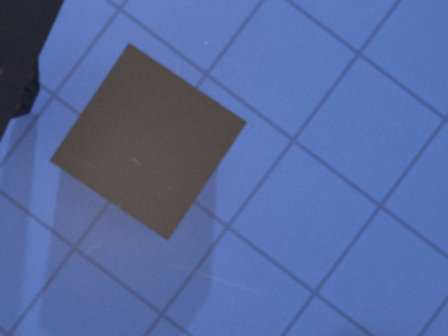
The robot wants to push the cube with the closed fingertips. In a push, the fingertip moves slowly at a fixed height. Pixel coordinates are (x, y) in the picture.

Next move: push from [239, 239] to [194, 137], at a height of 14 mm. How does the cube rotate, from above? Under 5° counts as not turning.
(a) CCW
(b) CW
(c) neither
a
